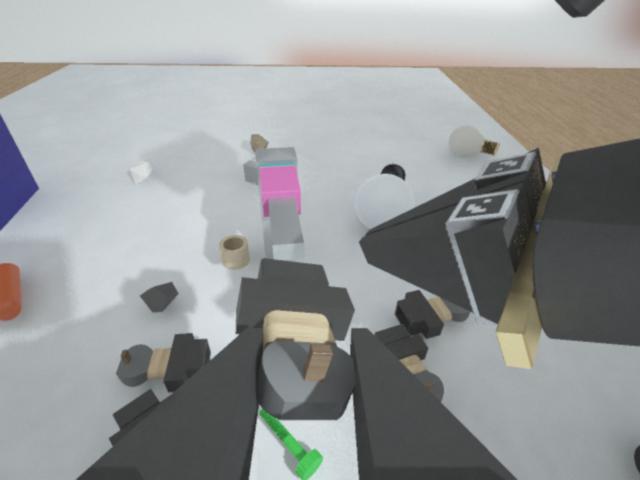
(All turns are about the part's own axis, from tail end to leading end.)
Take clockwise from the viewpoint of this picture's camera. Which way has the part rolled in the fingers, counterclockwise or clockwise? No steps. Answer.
Clockwise
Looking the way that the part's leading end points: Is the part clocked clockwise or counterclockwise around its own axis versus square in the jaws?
Clockwise
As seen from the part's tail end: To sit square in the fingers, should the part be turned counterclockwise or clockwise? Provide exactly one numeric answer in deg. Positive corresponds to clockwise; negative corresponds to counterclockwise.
-13.9
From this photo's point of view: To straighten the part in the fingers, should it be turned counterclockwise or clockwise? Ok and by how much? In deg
Counterclockwise, 13.9 deg
